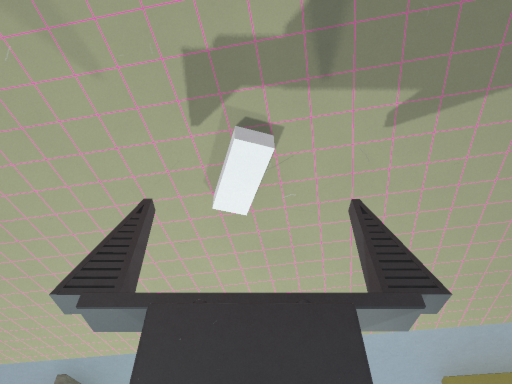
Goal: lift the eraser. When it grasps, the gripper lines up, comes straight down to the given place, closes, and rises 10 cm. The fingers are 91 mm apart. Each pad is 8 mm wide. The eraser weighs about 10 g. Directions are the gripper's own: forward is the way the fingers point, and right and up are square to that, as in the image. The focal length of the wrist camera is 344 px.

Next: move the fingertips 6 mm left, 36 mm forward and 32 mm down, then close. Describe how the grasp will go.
It's held firmly, and lifts cleanly.

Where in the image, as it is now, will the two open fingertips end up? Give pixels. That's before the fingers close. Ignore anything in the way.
(167, 198) and (317, 199)

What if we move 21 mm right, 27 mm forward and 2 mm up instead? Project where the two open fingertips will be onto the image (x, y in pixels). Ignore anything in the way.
(204, 164) and (379, 164)

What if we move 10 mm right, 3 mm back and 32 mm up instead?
(162, 152) and (393, 153)
